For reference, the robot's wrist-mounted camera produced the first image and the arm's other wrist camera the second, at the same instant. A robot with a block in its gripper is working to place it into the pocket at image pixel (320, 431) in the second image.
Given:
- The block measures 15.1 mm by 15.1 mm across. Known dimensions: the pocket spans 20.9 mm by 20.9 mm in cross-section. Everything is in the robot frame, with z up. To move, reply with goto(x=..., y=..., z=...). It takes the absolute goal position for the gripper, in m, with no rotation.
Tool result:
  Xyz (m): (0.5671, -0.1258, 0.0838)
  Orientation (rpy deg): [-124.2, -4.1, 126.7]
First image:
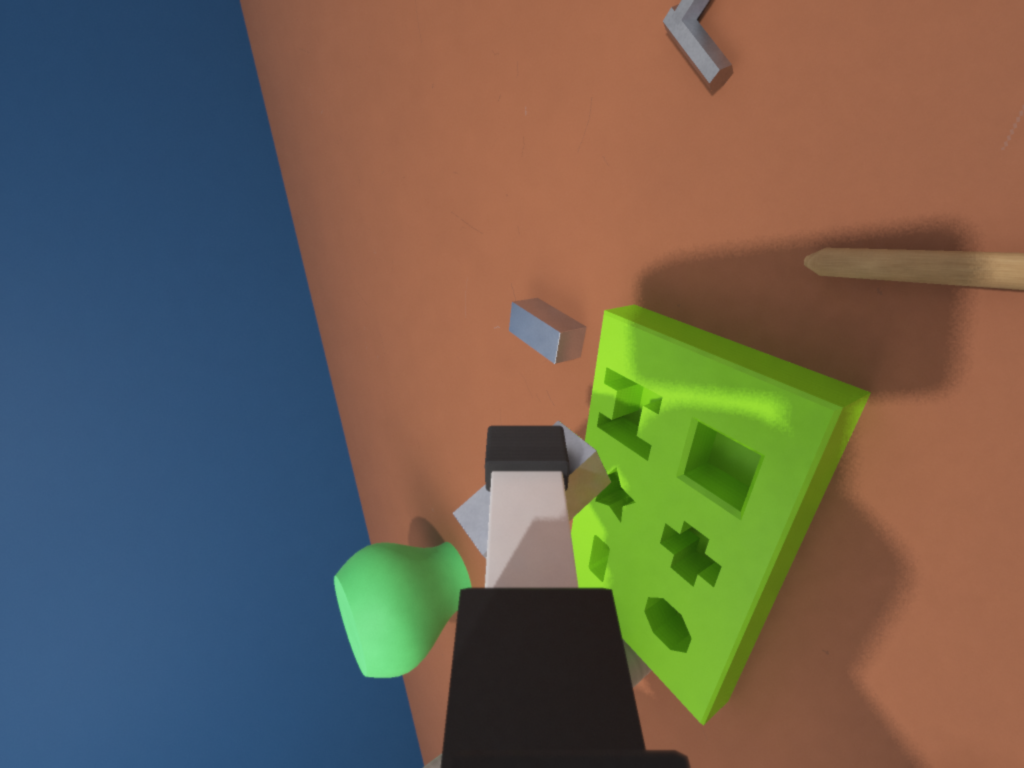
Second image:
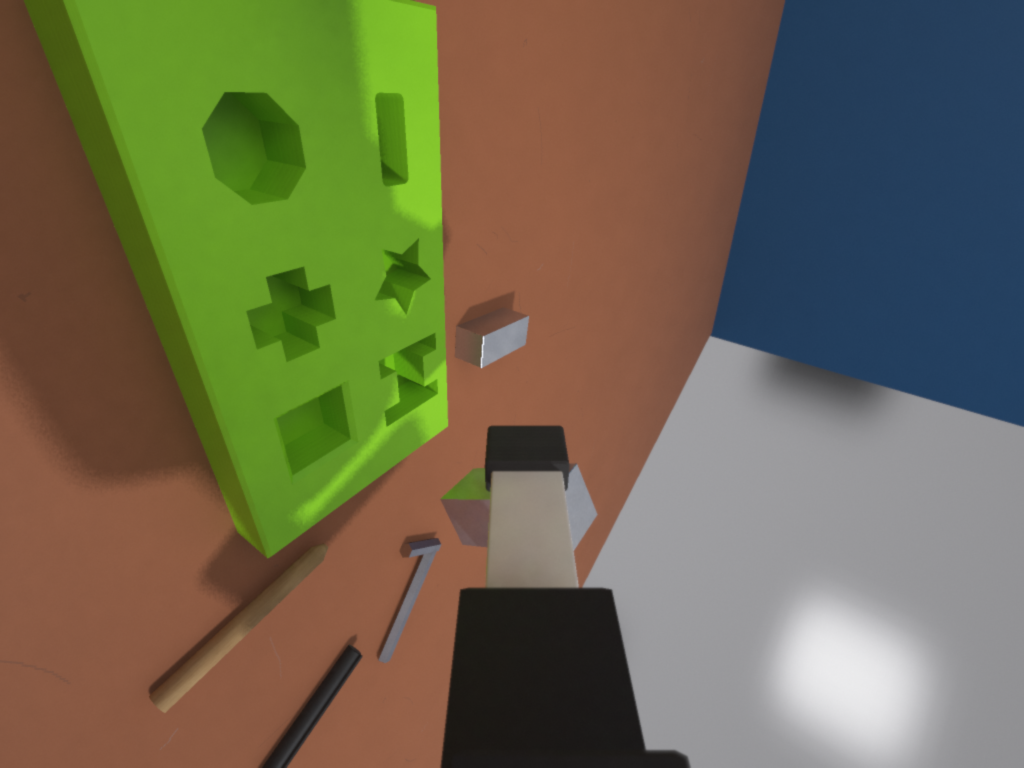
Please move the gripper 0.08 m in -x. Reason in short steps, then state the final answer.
Now at (0.5671, -0.1258, 0.0838)
Move by (-0.0800, 0.0000, 0.0000)
x: 0.5671 - 0.0800 = 0.4871
y: -0.1258 + 0.0000 = -0.1258
z: 0.0838 + 0.0000 = 0.0838
So: goto(x=0.4871, y=-0.1258, z=0.0838)

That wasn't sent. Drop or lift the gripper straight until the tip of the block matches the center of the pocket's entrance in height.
goto(x=0.5671, y=-0.1258, z=0.0397)
